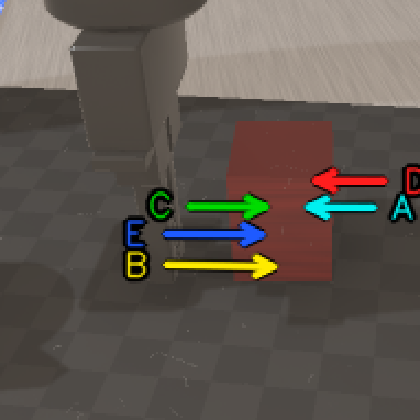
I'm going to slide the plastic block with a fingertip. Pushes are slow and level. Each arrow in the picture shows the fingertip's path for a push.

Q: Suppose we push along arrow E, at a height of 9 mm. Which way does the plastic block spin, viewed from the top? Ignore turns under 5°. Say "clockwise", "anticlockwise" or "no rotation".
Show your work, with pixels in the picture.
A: The push goes from [165, 234] to [260, 234].
In the picture, it goes mostly right.
The center of mass is at [283, 200]. Projected to the push's height, it's at [284, 234].
The push's line passes through the center of mass.
Pushing right, through the center of mass, slides it with almost no turn.
Answer: no rotation
